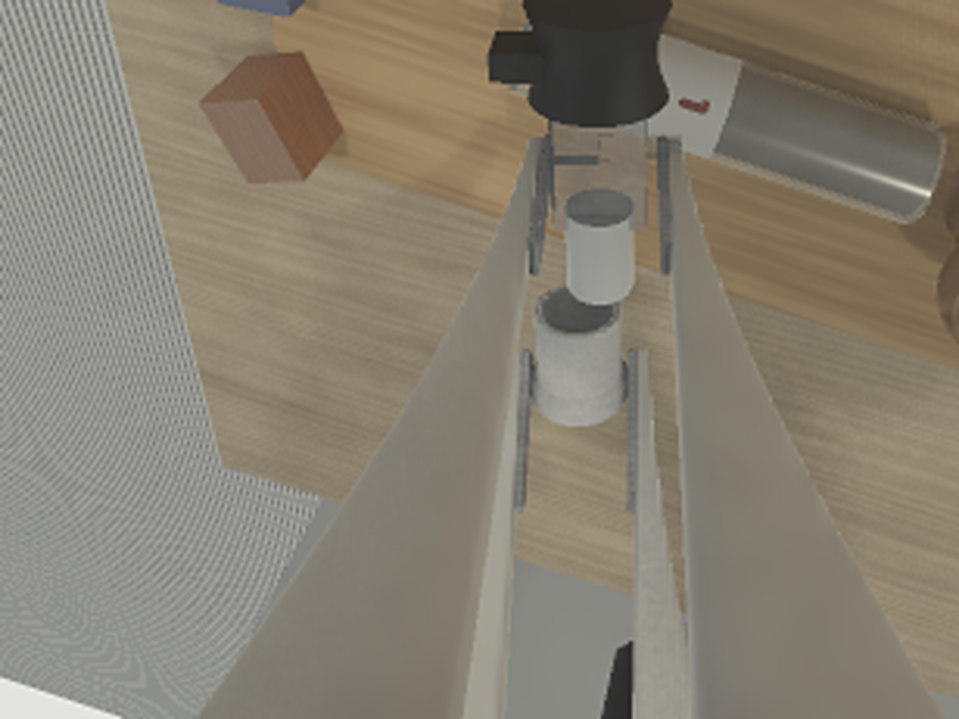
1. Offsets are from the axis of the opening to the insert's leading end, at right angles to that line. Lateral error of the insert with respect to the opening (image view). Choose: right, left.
Right
